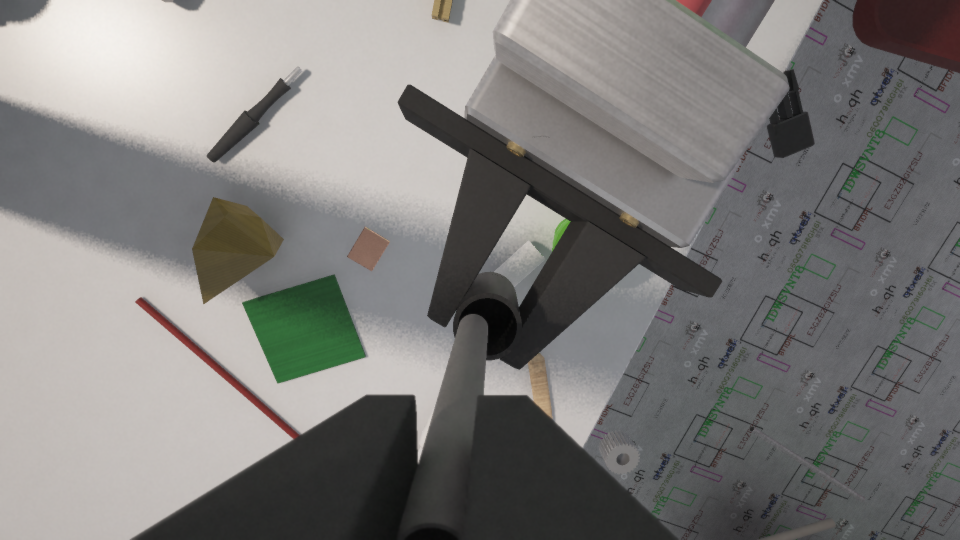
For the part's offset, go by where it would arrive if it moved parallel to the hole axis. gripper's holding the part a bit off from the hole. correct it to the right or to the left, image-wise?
to the right
